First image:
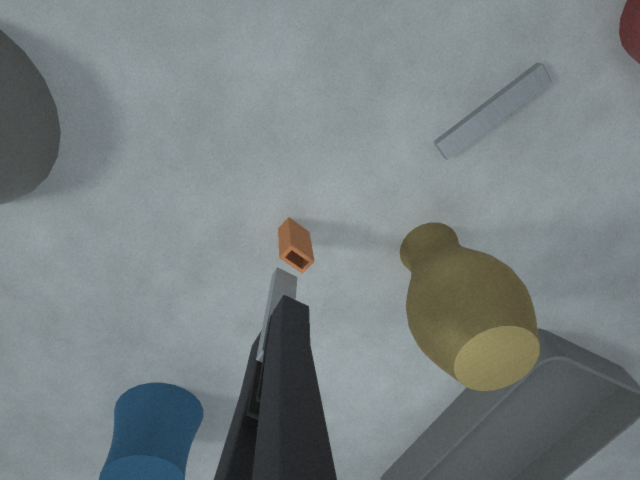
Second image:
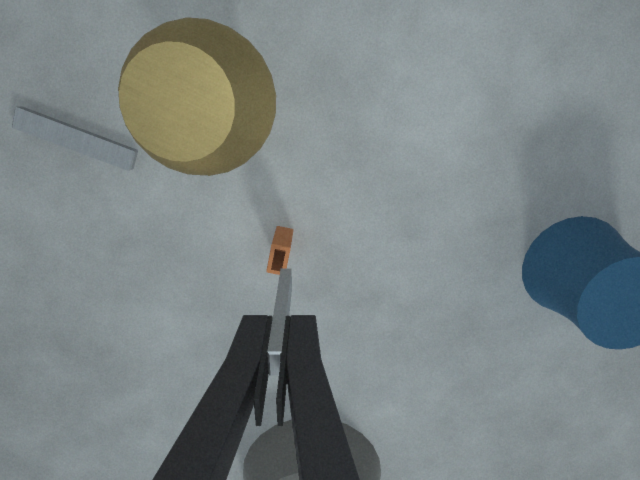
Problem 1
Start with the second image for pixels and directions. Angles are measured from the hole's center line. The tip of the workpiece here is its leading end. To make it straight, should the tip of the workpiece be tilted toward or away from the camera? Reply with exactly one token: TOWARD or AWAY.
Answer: AWAY

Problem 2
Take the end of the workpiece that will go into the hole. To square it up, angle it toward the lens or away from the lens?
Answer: Away from the lens

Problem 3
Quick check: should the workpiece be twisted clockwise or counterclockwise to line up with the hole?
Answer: clockwise

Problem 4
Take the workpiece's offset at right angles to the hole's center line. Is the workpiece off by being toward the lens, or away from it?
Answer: Away from the lens, 3.5 mm.

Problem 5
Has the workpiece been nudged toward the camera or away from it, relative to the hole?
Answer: Away from it

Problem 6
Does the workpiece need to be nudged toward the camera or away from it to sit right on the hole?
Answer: Toward it

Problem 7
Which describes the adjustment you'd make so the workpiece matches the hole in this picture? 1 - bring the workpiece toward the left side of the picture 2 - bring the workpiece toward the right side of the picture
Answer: 1
